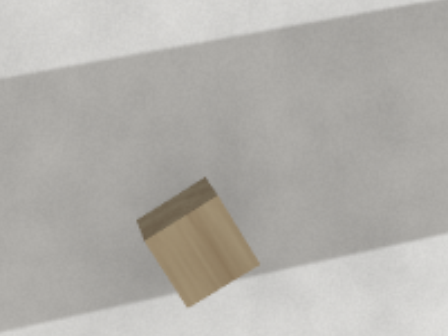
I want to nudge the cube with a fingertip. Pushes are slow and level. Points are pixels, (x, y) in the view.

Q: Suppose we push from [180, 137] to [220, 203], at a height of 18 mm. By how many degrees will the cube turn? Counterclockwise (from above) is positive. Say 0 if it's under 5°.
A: -31
